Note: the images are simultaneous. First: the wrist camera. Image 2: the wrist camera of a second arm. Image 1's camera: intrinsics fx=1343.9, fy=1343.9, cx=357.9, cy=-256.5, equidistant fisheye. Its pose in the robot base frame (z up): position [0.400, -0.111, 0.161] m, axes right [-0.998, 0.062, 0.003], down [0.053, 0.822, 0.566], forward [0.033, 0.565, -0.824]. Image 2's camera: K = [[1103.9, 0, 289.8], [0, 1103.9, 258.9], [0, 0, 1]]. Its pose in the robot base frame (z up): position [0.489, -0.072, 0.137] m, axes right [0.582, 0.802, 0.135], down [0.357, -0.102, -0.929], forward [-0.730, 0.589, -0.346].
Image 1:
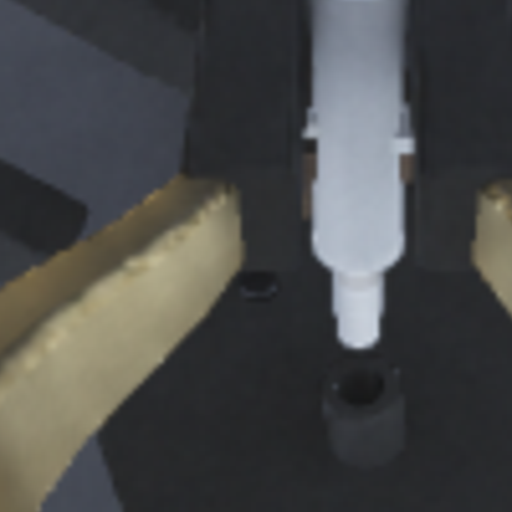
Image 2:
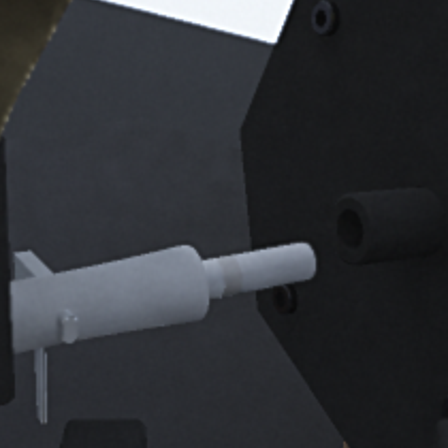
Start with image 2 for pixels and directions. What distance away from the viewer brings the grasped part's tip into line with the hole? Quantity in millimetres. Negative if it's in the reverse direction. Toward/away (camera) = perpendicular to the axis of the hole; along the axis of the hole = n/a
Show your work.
Image 2: tip at [306, 260], hole at [349, 230]
Image 1: tip at [358, 331], hole at [360, 385]
Let g be the gap along the axis, d the offset away from image 2's camera, and s the offset downward in image 2
s ≈ 2.6 mm
In image 2 it looks 4.8 mm out along the axis: 0.77 g + 0.63 d - 0.01 s = 4.8
In image 1 it looks 0.5 mm across the axis (right is positive): 0.95 d - 0.32 s = 0.5
Solving: g = 5.1 mm, d = 1.4 mm
=> -1.4
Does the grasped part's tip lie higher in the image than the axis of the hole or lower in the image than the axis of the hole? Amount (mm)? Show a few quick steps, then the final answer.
Tip at [306, 260], hole at [349, 230]
Gap along the axis ≈ 5.2 mm
Pushed straight in, it lands at [344, 255]
Its miss has a component of 24.9 px toward the bottom of the picture
Scale that way ≈ 9.42 px/mm
Offset = 24.9 / 9.42 = 2.6 mm
=> 2.6 mm lower
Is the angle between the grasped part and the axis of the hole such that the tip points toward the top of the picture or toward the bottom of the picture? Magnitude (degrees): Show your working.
Tip at [306, 260]
30 mm back along its center line: [27, 314]
If it were straight, that would be at [35, 295]
The difference has a component of 18.0 px toward the bottom of the picture
At about 11.23 px/mm, that's 18.0 / 11.23 = 1.6 mm
Its rear end leans asin(1.6 / 30) = 3° that way, so its tip points toward the top of the picture
=> 3 degrees up
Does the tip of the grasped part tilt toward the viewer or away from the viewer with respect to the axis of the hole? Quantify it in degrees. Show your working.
Tip at [306, 260]
30 mm back along its center line: [27, 314]
If it were straight, that would be at [35, 295]
The difference has a component of 12.5 px away from the viewer
At about 4.46 px/mm, that's 12.5 / 4.46 = 2.8 mm
Its rear end leans asin(2.8 / 30) = 5° that way, so its tip points toward the viewer
=> 5 degrees toward
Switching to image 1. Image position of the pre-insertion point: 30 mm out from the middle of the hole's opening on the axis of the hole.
[336, 200]
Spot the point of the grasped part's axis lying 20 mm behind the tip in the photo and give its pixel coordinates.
[358, 189]
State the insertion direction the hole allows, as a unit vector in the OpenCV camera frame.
[0.06, 0.82, 0.57]
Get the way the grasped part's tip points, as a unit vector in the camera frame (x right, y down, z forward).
[0.00, 0.87, 0.49]
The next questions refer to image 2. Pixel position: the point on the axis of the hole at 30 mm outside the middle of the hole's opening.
[92, 259]
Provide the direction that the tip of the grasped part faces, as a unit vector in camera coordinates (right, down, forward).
[0.85, -0.16, 0.51]
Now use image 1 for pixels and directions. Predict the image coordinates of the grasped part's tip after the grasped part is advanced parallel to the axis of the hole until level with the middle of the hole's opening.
[361, 358]
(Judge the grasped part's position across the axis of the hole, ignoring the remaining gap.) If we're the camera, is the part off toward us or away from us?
away from us
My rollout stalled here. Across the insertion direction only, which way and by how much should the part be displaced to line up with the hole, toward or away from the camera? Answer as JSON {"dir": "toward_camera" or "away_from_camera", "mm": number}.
{"dir": "toward_camera", "mm": 2.9}
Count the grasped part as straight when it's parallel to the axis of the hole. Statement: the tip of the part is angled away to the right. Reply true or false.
false
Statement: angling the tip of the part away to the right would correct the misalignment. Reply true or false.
true
